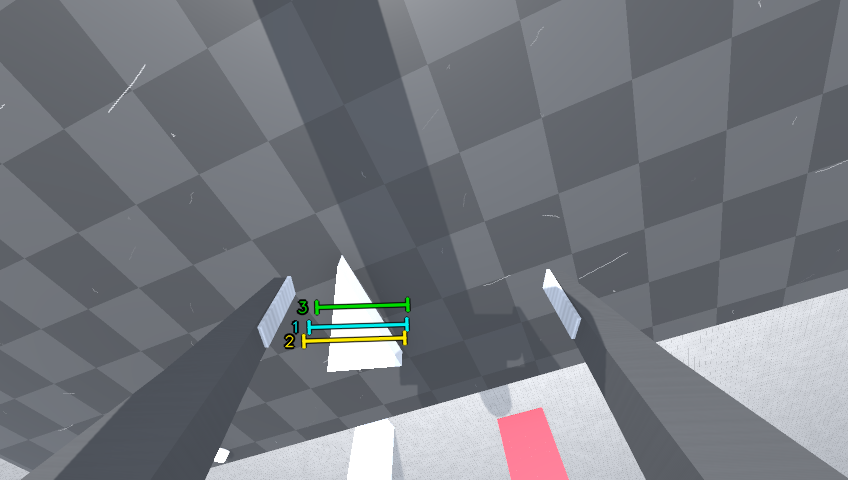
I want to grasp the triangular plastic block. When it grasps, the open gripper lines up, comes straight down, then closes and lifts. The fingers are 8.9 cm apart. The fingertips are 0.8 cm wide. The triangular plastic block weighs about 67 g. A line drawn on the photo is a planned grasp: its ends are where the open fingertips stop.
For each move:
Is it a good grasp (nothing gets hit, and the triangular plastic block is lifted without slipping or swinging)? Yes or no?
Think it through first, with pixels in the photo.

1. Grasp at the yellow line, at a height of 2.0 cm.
Open fingertips: [303, 341] and [404, 337]
Way in: clear.
Between the pads: nothing. They close 0.3 cm short of it.
Answer: No
